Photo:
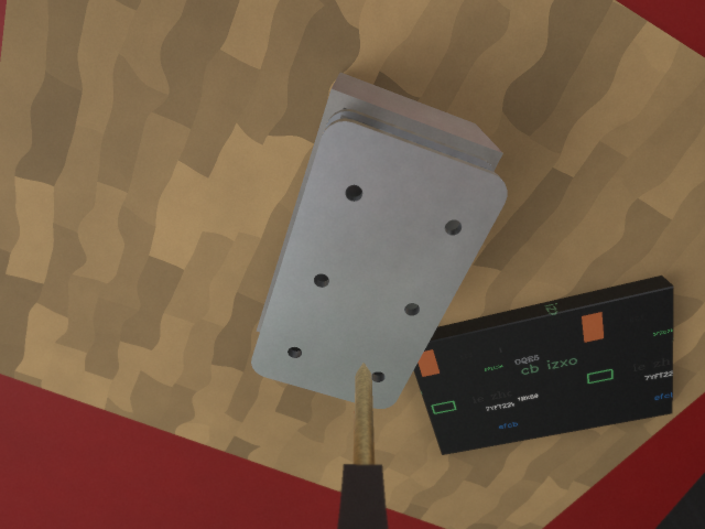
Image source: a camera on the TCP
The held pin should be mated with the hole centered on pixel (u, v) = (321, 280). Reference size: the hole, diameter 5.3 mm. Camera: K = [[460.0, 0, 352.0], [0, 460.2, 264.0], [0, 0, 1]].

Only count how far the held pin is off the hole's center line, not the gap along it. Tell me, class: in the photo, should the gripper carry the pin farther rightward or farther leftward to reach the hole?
It should carry it farther leftward.
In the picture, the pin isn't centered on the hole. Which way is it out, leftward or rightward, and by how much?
Rightward, 16.4 mm
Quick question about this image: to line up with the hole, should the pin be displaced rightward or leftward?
It should be displaced leftward.
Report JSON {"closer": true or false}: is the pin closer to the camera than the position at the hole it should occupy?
{"closer": false}
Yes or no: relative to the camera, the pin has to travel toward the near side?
Yes
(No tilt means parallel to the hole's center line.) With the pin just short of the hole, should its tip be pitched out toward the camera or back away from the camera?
Out toward the camera
